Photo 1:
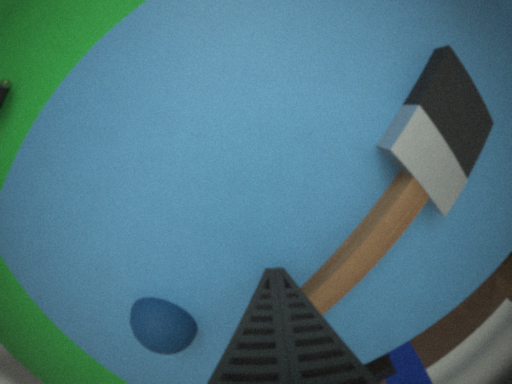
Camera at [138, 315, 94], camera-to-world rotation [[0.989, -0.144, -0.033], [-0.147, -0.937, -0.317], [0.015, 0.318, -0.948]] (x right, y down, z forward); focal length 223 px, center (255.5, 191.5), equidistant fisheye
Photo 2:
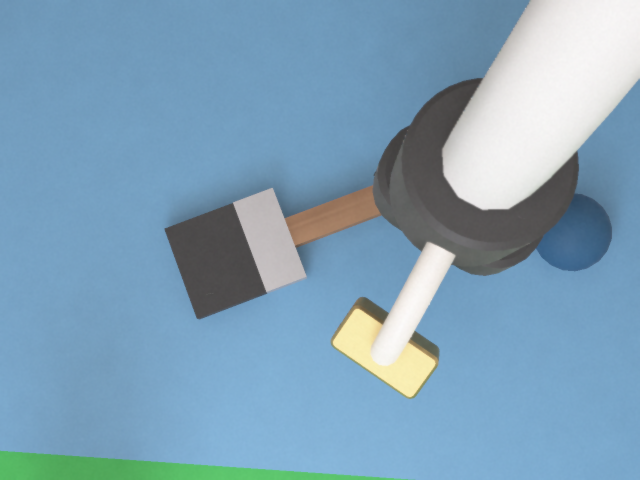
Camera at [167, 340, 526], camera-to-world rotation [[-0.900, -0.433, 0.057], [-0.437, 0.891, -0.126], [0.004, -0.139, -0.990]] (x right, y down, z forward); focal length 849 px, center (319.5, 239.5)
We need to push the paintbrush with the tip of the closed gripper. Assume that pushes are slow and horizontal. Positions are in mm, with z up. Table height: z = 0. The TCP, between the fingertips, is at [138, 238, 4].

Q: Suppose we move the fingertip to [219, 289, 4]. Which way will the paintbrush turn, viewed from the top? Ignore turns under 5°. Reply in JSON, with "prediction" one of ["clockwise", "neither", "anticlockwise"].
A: {"prediction": "neither"}
